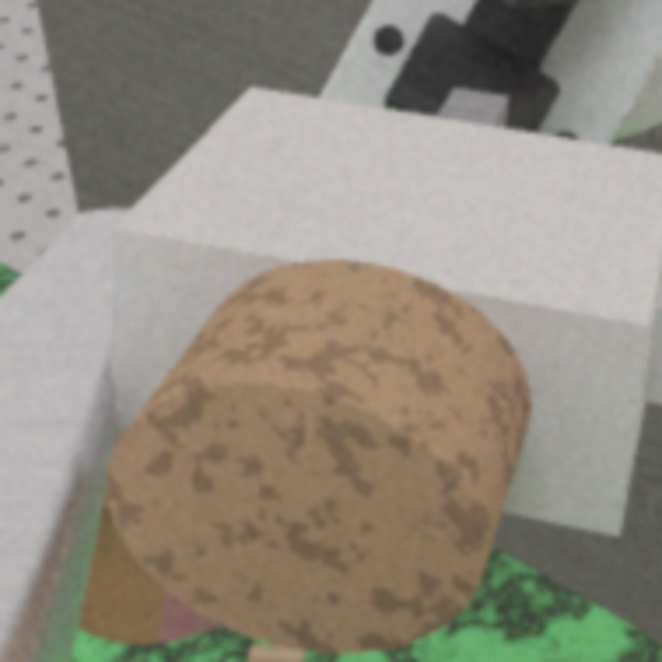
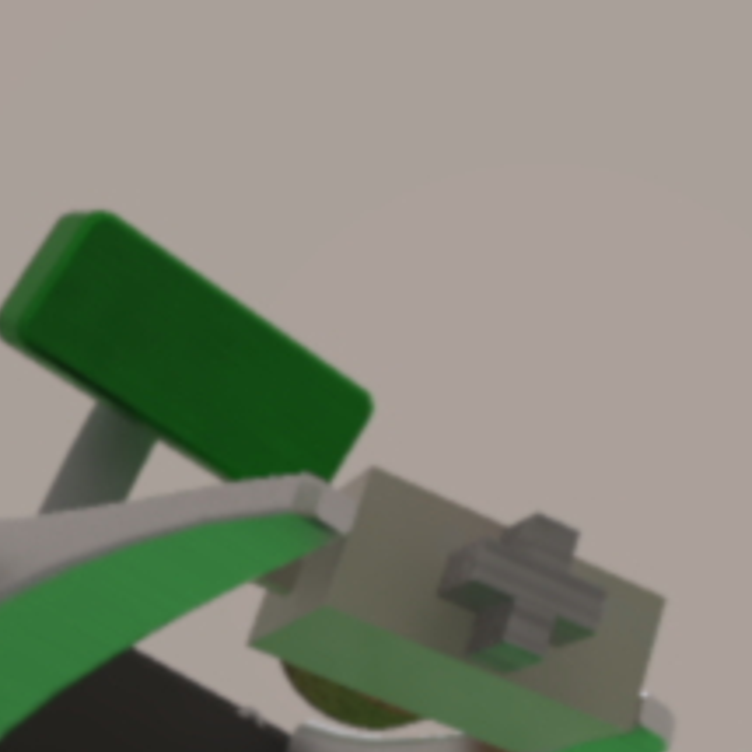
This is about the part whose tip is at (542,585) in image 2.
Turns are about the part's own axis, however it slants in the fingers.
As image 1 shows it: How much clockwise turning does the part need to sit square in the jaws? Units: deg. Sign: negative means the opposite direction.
-5
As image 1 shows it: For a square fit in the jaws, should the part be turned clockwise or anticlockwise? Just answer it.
anticlockwise
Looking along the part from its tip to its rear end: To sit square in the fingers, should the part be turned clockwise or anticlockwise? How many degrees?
clockwise, 5°
